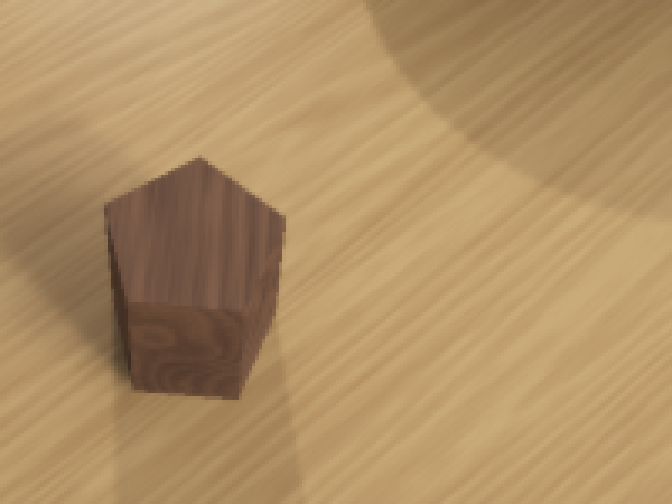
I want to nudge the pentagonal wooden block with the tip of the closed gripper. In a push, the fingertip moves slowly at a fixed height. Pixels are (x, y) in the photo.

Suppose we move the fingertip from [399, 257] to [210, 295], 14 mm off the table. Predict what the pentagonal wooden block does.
It slides along with almost no turn.
